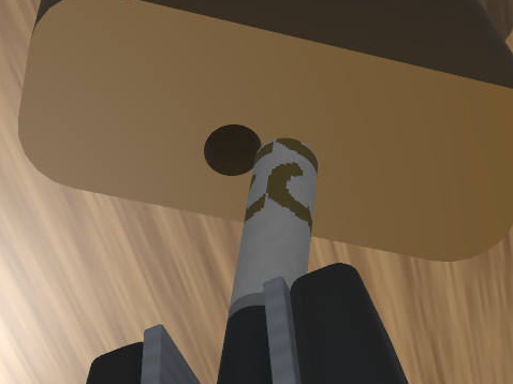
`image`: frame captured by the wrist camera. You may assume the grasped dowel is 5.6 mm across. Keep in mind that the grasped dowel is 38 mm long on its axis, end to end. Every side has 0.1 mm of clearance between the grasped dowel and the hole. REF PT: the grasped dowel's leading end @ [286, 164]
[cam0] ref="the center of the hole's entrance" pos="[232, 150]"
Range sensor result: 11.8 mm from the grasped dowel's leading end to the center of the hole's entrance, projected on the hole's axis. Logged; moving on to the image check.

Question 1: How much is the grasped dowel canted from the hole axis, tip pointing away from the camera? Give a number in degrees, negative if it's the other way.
-6
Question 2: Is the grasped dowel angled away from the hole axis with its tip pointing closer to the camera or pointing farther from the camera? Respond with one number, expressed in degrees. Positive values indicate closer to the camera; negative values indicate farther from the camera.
6
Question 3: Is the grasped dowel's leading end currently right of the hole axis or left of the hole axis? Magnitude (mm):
5 mm right
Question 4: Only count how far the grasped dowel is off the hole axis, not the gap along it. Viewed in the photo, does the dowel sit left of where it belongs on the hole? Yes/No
No
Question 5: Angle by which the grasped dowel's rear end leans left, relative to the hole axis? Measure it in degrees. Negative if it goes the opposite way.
11
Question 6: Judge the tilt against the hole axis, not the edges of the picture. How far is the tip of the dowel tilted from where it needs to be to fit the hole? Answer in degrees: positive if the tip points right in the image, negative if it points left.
+11°
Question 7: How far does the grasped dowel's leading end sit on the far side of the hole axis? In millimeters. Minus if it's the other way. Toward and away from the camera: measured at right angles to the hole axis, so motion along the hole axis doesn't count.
-5
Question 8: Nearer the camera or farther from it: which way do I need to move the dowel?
Farther from it.
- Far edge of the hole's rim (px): [236, 175]
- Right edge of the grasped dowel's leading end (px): [318, 162]
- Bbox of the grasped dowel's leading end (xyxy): [254, 138, 318, 189]
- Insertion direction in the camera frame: [-0.02, -0.64, 0.77]
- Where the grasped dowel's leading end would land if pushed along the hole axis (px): [274, 102]
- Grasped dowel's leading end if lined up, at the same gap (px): [239, 215]
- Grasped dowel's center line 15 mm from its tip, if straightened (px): [304, 264]
